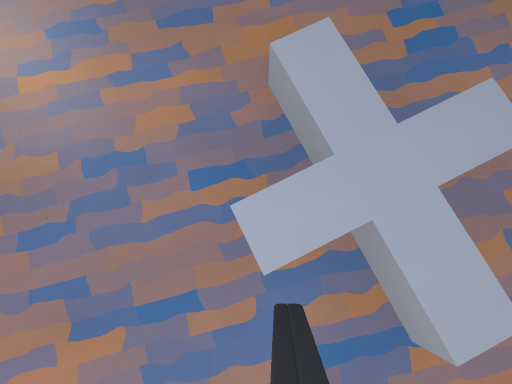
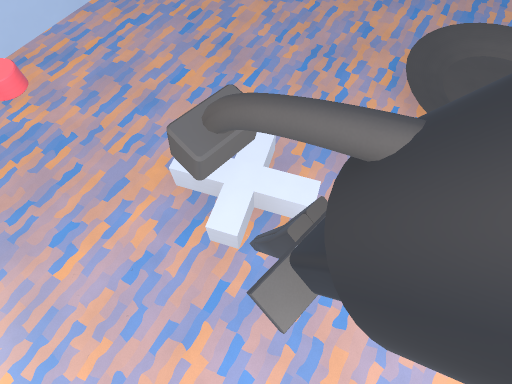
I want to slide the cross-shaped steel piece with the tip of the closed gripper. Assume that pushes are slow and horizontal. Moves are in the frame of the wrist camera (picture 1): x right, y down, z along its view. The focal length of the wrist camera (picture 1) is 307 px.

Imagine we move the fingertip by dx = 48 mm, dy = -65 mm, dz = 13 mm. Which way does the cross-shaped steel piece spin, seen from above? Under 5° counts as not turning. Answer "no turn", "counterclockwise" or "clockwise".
no turn
